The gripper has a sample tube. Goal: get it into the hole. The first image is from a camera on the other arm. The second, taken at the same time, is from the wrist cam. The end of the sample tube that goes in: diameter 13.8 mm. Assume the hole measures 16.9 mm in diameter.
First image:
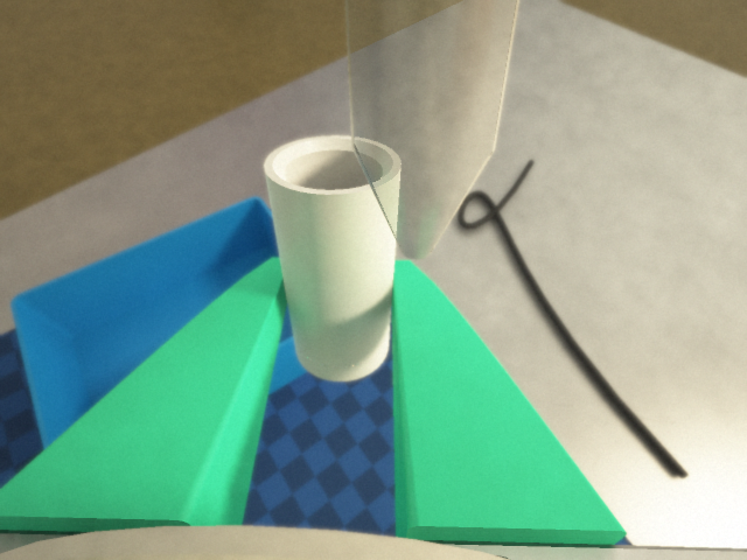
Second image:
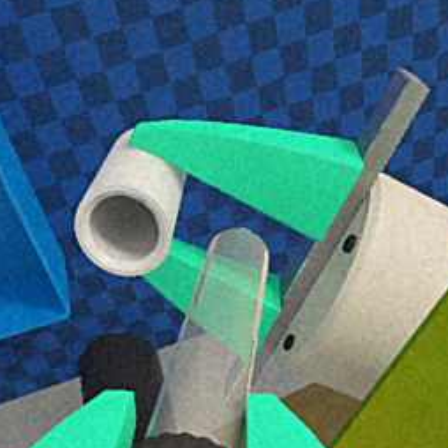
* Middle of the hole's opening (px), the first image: (333, 161)
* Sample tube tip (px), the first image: (416, 251)
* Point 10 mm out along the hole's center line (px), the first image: (330, 98)
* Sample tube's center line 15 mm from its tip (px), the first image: (423, 115)
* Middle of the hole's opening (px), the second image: (123, 232)
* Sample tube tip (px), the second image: (243, 235)
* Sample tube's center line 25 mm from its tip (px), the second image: (231, 285)
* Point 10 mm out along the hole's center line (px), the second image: (116, 250)
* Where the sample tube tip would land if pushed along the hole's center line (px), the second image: (243, 233)
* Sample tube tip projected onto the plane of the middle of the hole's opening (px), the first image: (415, 258)
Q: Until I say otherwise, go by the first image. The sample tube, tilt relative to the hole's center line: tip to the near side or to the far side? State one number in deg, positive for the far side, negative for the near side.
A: -5
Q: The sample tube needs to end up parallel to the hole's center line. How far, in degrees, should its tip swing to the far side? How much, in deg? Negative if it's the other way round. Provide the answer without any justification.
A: 5
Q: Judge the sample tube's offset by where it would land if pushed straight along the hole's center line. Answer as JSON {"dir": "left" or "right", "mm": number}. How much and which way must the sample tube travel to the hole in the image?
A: {"dir": "left", "mm": 11.5}
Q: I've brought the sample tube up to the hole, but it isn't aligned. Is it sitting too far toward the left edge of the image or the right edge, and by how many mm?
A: The right edge, 11.5 mm
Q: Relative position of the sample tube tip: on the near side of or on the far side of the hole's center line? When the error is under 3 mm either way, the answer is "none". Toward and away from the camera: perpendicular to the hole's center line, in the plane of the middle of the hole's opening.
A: Near side
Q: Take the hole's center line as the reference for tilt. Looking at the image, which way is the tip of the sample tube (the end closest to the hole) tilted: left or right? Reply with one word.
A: right
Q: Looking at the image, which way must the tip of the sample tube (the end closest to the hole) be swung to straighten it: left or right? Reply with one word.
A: left
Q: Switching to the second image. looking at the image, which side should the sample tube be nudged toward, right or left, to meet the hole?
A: left
